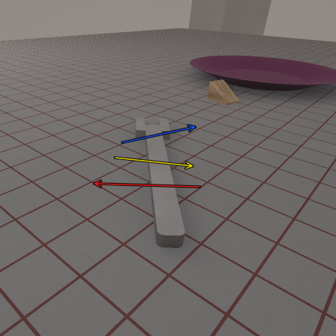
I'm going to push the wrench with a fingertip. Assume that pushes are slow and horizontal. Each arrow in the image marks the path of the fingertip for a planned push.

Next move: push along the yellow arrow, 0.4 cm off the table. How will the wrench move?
It slides, and turns counterclockwise by about 25° (seen from above).
